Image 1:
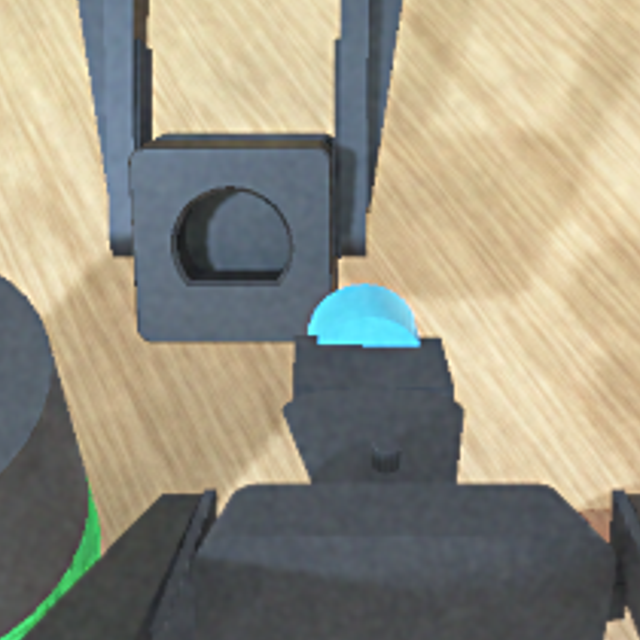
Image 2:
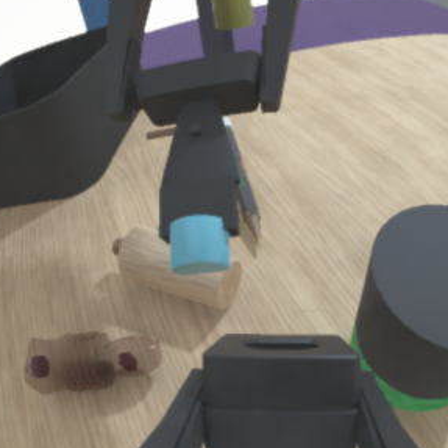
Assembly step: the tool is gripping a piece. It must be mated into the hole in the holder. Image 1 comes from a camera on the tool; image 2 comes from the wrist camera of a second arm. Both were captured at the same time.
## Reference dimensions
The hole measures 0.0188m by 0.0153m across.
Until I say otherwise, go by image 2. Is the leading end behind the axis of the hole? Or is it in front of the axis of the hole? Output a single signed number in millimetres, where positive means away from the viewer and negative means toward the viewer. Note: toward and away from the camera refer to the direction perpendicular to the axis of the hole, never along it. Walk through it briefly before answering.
Image 2: leading end at (200, 269), hole at (281, 343)
Image 1: leading end at (362, 330), hole at (232, 247)
Let g be the gap along the axis, d the offset away from image 2's camera, and s the offset to the right in image 2
s ≈ -21.0 mm
In image 2 it looks 19.2 mm out along the axis: 0.99 g + 0.15 d + 0.02 s = 19.2
In image 1 it looks -0.3 mm out along the axis: 0.24 g + 0.73 d + 0.64 s = -0.3
Solving: g = 18.0 mm, d = 12.1 mm
Final answer: 12.1
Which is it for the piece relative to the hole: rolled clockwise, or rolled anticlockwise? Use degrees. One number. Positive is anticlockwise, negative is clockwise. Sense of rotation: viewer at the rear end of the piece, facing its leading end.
-3
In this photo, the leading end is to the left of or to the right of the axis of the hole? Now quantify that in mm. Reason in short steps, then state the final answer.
Leading end at (200, 269), hole at (281, 343)
Gap along the axis ≈ 18.0 mm
Pushed straight in, it lands at (200, 336)
Its miss has a component of 81.6 px to the left
Scale that way ≈ 3.89 px/mm
Offset = 81.6 / 3.89 = 21.0 mm
Final answer: 21.0 mm left
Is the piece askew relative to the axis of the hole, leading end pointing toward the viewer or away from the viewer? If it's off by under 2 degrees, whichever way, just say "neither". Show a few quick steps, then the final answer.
Leading end at (200, 269)
50 mm back along its center line: (199, 116)
If it were straight, that would be at (208, 100)
The difference has a component of 13.8 px away from the viewer
At about 1.43 px/mm, that's 13.8 / 1.43 = 9.7 mm
Its rear end leans asin(9.7 / 50) = 11° that way, so its leading end points toward the viewer
Final answer: toward
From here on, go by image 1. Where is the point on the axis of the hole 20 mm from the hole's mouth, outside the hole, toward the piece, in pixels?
(214, 274)
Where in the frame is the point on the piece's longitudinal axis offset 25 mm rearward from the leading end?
(374, 412)
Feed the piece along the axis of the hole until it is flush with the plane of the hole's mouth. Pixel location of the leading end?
(365, 301)
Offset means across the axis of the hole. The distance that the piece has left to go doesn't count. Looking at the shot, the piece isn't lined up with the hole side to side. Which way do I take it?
Left
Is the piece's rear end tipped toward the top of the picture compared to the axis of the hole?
no
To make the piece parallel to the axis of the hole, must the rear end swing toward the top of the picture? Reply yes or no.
yes
